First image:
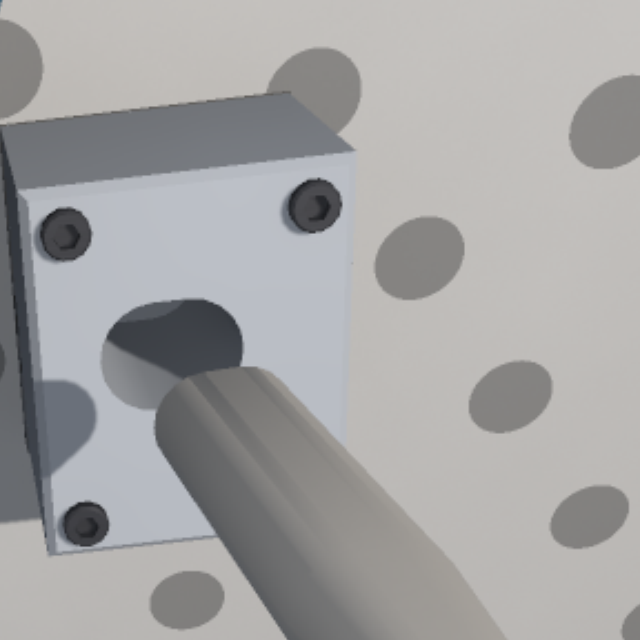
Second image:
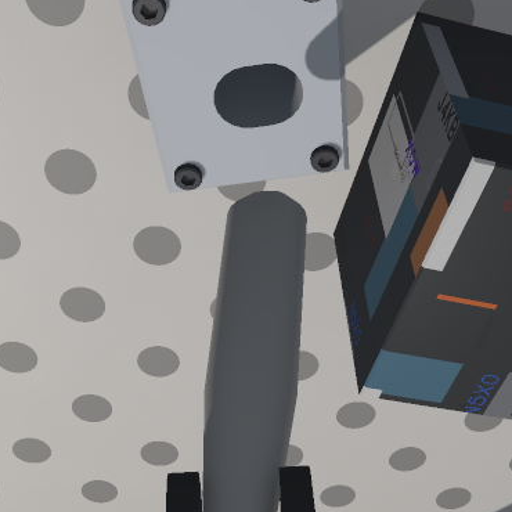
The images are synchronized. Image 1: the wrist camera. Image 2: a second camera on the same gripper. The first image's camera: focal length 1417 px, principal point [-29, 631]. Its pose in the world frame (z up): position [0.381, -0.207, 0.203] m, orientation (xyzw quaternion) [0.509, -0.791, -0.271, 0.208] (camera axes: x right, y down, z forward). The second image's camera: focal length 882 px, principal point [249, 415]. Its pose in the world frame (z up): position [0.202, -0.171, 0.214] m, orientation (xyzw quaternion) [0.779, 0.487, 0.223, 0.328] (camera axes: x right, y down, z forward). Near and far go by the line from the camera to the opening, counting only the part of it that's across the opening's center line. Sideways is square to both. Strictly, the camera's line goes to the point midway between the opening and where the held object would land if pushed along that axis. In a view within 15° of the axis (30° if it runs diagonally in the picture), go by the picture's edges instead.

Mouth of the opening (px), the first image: [171, 355]
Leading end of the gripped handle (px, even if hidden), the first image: [211, 404]
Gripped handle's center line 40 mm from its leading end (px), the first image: [348, 576]
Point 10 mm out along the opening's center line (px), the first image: [184, 384]
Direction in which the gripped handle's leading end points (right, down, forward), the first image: [-0.16, -0.51, 0.84]
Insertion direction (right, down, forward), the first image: [-0.04, -0.52, 0.85]
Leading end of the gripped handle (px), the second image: [268, 204]
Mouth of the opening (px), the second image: [258, 96]
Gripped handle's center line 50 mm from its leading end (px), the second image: [248, 416]
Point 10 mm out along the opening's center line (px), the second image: [261, 127]
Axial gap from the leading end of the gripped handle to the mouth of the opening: 27.8 mm
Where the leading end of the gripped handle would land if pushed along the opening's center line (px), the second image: [260, 115]
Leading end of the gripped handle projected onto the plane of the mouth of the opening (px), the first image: [171, 321]

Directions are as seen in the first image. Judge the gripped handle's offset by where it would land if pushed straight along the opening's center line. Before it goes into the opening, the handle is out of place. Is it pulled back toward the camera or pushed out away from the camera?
Pulled back

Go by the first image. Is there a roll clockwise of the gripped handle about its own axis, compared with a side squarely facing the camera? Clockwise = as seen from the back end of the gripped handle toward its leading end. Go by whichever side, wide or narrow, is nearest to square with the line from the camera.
Yes

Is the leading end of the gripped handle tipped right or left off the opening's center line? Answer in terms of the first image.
Left
